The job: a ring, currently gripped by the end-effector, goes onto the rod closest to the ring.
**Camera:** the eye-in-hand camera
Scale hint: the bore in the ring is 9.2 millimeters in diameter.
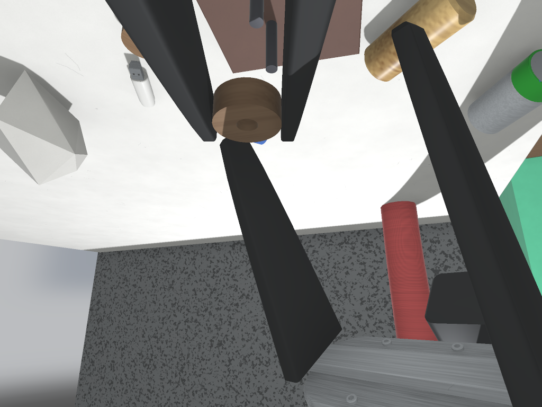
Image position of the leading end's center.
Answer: (247, 100)

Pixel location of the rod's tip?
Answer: (256, 22)

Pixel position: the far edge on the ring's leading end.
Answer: (247, 119)

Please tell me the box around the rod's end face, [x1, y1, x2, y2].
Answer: [249, 16, 263, 28]

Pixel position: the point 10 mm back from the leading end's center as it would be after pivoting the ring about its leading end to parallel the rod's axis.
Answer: (247, 120)

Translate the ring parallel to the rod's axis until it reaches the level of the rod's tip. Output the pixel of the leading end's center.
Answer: (249, 22)
